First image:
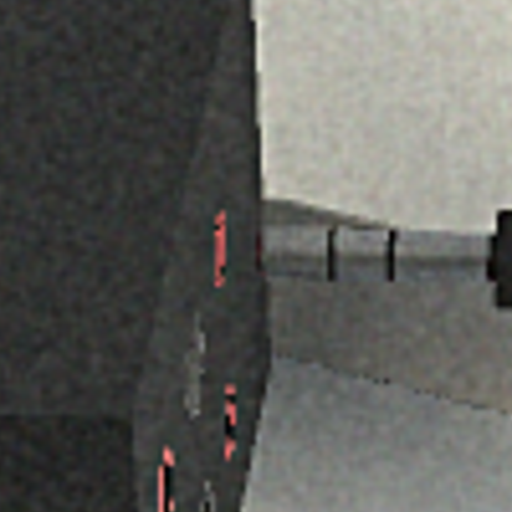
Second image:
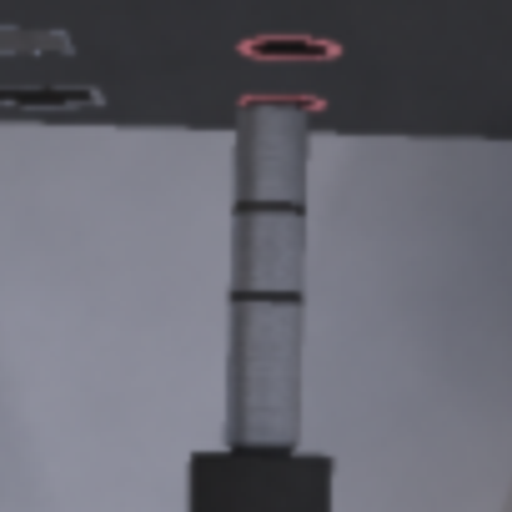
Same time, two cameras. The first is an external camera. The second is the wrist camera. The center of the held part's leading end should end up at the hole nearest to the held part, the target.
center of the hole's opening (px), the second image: [289, 48]
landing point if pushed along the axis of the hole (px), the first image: [218, 251]
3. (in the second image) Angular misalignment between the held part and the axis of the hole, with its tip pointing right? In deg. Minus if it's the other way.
0
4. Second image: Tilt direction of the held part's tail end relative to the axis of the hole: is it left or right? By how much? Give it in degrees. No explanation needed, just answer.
0 deg
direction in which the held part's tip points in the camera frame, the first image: [-0.99, -0.05, 0.11]
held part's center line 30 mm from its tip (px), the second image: [261, 455]
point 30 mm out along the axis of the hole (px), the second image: [279, 394]
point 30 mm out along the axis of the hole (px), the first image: [458, 255]
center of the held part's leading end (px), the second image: [272, 102]
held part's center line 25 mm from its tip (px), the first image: [457, 258]
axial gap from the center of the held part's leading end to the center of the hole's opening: 5.0 mm
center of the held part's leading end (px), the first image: [257, 252]
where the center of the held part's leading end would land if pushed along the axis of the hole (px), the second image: [274, 46]
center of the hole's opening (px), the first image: [219, 249]
